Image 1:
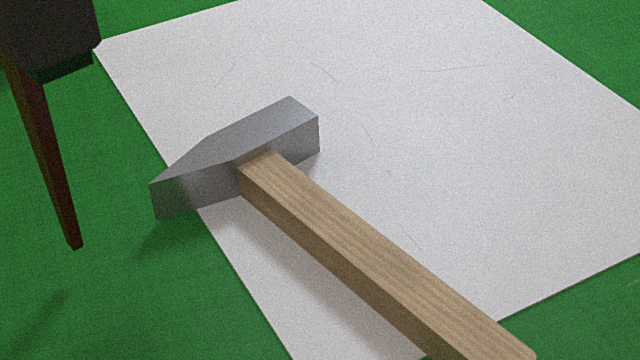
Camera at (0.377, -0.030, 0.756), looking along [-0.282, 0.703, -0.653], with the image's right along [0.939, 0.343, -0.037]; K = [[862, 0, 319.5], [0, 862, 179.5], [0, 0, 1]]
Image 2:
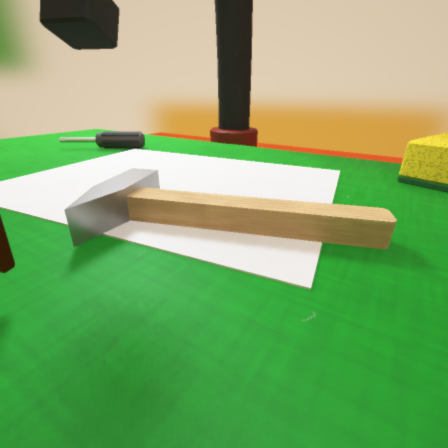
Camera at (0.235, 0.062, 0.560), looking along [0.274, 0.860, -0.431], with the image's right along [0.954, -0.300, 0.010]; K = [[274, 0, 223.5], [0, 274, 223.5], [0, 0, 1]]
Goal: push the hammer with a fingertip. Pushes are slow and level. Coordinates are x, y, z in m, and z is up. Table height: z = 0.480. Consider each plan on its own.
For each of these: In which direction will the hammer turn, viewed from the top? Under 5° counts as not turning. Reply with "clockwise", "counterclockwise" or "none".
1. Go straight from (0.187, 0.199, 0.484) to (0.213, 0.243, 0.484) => clockwise
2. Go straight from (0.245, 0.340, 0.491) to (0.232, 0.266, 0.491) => none
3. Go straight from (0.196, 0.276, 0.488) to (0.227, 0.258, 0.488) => none
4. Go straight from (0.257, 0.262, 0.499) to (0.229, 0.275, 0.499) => counterclockwise
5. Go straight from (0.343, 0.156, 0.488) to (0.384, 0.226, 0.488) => counterclockwise
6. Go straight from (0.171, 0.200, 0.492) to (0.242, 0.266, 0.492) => counterclockwise
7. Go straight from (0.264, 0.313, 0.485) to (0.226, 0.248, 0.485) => none
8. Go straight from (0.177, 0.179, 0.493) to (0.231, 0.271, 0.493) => clockwise
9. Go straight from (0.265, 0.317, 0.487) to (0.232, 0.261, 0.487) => none
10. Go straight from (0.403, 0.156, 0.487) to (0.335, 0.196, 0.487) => none
